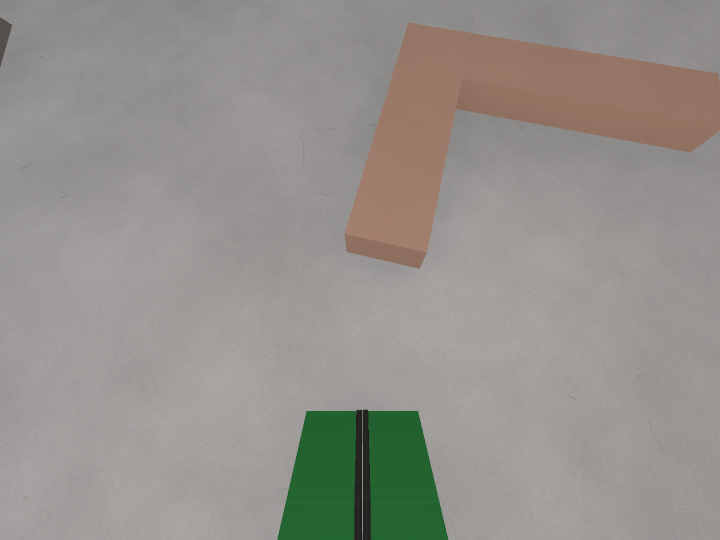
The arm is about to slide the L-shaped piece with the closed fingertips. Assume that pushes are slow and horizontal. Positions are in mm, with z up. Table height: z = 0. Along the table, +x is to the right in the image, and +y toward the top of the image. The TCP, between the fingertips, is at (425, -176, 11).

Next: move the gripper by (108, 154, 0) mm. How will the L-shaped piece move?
It slides, and turns counterclockwise by about 25° (seen from above).

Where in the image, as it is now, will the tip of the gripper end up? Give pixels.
(609, 43)
